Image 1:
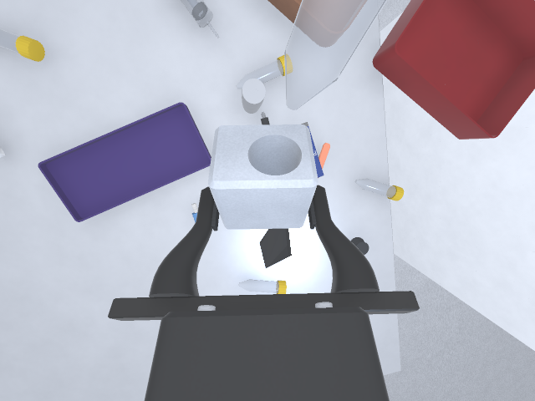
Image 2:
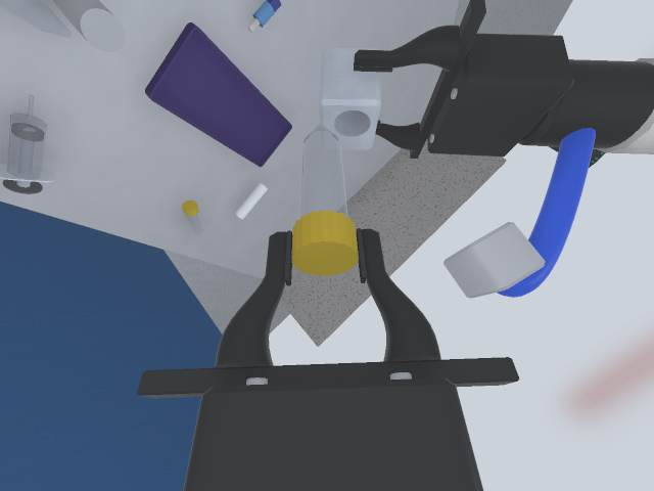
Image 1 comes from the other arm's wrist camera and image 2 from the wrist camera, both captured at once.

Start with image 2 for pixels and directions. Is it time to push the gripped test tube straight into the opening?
No. Swing the gripped test tube's back end 4° left and 16° to the far side, pivoting on its tip. Shift the gripped test tube 17 mm right and 7 mm to the far side. Then push it straight in.
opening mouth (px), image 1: (274, 153)
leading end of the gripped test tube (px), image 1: (292, 105)
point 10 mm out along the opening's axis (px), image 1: (275, 133)
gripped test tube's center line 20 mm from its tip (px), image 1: (316, 53)
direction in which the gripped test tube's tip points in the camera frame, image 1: [-0.29, 0.43, 0.85]
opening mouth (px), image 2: (352, 124)
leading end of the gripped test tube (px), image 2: (320, 127)
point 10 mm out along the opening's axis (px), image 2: (352, 139)
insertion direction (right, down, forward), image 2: [0.03, -0.95, 0.30]
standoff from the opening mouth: 8 mm
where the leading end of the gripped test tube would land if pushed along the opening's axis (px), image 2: (321, 114)
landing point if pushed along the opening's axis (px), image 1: (290, 123)
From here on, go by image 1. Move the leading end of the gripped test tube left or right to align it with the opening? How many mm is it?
5 mm left
